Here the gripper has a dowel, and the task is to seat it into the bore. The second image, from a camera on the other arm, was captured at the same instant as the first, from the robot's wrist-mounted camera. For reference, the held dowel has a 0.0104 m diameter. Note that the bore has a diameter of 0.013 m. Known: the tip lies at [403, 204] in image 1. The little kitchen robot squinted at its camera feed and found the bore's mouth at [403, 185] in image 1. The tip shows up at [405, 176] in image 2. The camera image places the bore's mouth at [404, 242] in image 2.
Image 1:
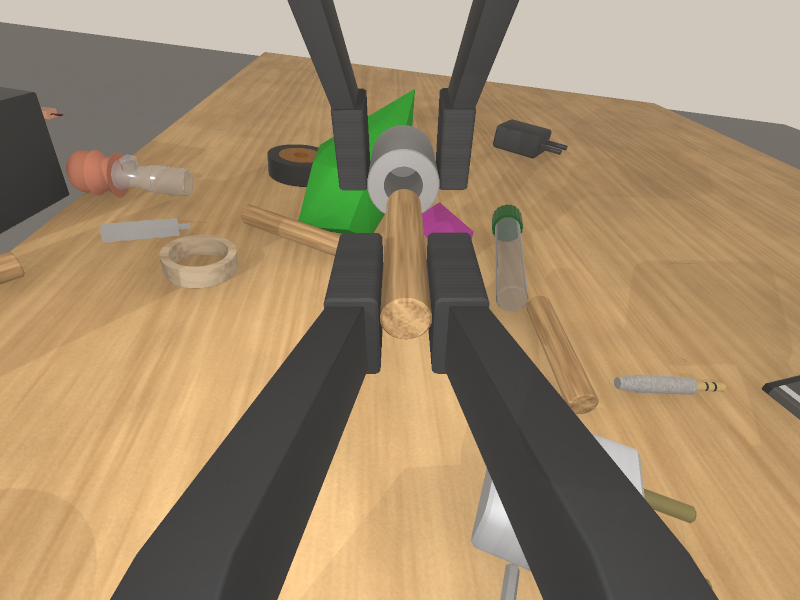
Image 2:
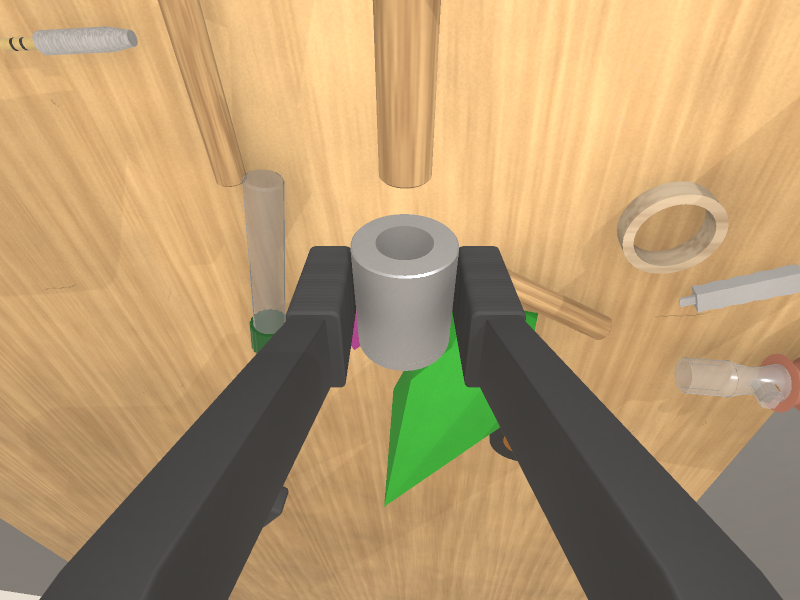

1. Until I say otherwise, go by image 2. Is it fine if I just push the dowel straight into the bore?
Yes. It's lined up and straight, so push it straight in.
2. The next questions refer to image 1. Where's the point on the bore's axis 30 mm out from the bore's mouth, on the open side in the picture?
[404, 225]
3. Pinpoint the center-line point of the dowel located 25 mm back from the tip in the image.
[404, 244]
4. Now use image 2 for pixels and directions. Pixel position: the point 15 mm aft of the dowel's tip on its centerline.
[406, 96]
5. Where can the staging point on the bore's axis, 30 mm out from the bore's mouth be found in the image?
[405, 100]
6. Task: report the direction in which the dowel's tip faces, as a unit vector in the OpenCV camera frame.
[0.00, 0.73, 0.68]
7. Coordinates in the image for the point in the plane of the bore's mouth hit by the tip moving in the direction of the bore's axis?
[404, 242]
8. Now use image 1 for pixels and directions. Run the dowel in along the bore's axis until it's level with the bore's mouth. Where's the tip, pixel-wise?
[403, 185]
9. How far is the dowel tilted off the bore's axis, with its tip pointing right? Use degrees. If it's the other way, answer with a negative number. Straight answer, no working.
0.0
